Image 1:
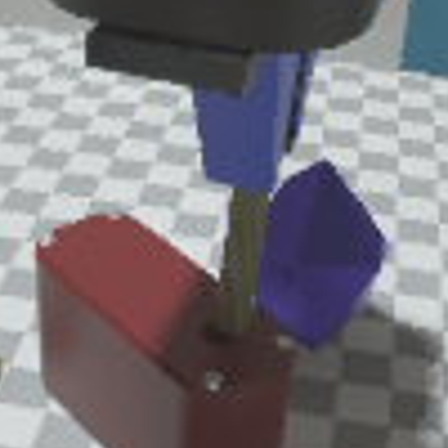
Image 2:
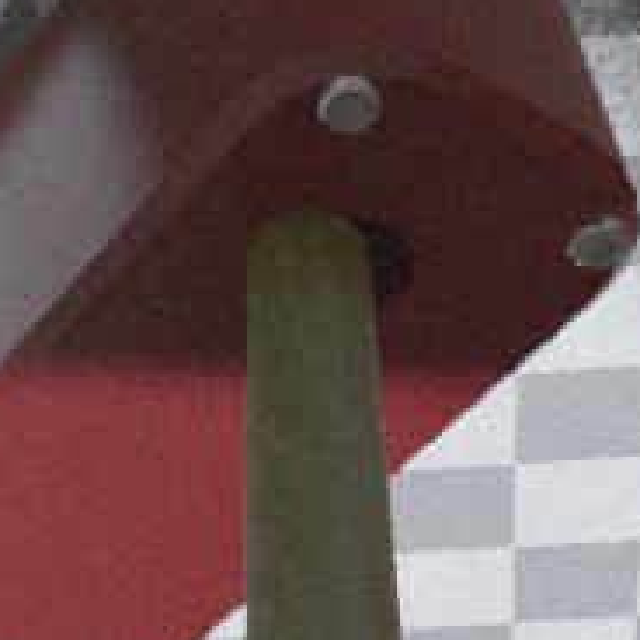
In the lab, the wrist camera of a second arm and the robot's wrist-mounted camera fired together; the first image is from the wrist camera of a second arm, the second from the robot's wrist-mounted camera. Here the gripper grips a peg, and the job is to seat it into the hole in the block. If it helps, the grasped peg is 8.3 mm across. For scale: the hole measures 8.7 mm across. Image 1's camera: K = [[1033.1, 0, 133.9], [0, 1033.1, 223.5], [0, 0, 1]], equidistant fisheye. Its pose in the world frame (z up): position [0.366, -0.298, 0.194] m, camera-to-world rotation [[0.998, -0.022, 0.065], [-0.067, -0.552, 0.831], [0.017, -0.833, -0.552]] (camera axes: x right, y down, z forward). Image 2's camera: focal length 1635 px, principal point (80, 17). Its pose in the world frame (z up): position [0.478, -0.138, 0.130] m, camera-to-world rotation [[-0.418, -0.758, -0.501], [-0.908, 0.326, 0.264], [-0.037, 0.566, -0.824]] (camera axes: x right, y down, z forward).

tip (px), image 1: (231, 325)
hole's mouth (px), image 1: (219, 333)
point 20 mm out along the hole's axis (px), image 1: (225, 262)
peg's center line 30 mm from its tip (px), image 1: (247, 212)
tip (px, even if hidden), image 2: (307, 250)
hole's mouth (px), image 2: (354, 266)
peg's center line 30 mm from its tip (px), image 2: (321, 615)
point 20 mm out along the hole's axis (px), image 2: (388, 497)
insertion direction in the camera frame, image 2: [0.04, -0.57, 0.82]
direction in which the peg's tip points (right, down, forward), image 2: [0.09, -0.54, 0.84]
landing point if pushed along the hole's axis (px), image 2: (306, 246)
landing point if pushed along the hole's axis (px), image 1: (231, 326)
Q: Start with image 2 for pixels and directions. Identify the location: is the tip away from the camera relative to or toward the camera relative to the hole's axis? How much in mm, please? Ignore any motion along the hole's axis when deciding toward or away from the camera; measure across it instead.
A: toward, 2.4 mm
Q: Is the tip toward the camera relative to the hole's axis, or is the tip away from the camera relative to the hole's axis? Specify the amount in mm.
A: toward, 2.4 mm
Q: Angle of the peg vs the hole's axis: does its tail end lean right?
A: no
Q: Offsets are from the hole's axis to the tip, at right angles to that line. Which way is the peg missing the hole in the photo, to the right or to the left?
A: It's missing it to the left.
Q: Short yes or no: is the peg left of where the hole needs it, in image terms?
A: Yes
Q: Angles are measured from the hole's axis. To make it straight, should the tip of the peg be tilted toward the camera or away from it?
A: The tip should be tilted 2° toward the camera.
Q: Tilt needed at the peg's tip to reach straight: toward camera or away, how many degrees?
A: Toward, 2°
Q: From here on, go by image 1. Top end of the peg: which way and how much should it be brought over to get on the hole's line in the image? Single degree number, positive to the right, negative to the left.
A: -2°
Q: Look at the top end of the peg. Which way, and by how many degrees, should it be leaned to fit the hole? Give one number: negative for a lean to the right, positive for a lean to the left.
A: +2°
